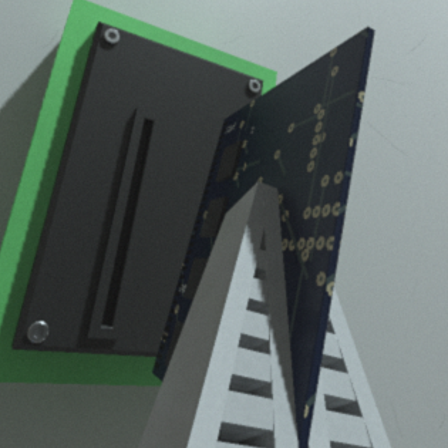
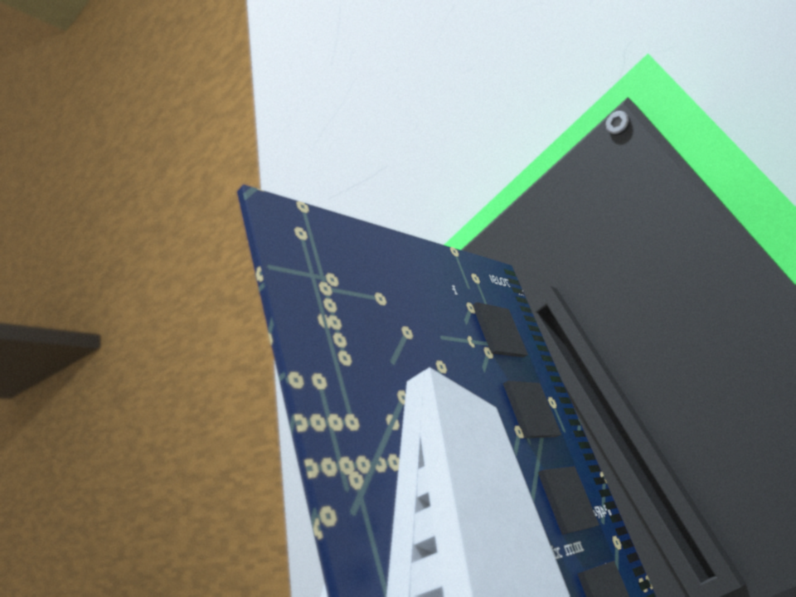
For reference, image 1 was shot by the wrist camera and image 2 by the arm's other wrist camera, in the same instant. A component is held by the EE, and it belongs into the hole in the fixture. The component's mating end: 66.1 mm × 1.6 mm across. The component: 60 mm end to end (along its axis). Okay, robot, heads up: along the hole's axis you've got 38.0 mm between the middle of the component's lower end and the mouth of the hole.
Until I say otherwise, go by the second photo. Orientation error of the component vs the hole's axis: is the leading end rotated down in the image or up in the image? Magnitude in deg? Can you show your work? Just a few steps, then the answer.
Leading end at [579, 429]
50 mm back along its center line: [366, 434]
If it were straight, that would be at [379, 426]
The difference has a component of 8.3 px down in the image
At about 8.97 px/mm, that's 8.3 / 8.97 = 0.9 mm
Its rear end leans asin(0.9 / 50) = 1° that way, so its leading end points up in the image
Final answer: 1° up
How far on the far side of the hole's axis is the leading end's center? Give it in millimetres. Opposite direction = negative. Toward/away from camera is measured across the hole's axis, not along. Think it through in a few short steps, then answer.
The second photo: leading end at [579, 429], hole at [614, 428]
The first photo: leading end at [194, 233], hole at [129, 215]
Let g be the gap along the axis, d the offset away from the second photo's camera, and s the offset downward in the second photo
s ≈ 0.3 mm
In the second photo it looks 5.7 mm out along the axis: 0.39 g + 0.92 d = 5.7
In the first photo it looks 15.1 mm out along the axis: 0.26 g - 0.57 d - 0.78 s = 15.1
Solving: g = 37.6 mm, d = -9.7 mm
Final answer: -9.7
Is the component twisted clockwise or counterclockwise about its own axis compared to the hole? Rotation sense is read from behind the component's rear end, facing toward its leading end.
Clockwise
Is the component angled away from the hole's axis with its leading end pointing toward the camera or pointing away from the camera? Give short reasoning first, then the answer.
If it were straight, the component would be seen about 26° from end-on
It's seen about 28° from end-on
Its rear end leans 28 - 26 = 2° away from the camera, so its leading end points toward the camera
Final answer: Toward
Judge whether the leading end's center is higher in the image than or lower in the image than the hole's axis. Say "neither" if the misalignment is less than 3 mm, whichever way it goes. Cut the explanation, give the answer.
neither
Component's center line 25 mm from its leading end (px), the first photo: [235, 229]
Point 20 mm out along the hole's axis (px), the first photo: [147, 211]
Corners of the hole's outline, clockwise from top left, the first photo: [144, 118], [153, 121], [112, 327], [101, 326]
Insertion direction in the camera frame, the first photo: [-0.47, 0.22, 0.86]
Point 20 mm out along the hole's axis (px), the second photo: [573, 427]
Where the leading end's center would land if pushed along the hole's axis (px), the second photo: [659, 430]
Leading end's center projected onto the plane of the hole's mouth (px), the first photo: [150, 236]
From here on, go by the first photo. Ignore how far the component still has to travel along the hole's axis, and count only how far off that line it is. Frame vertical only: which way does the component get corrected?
Toward the top
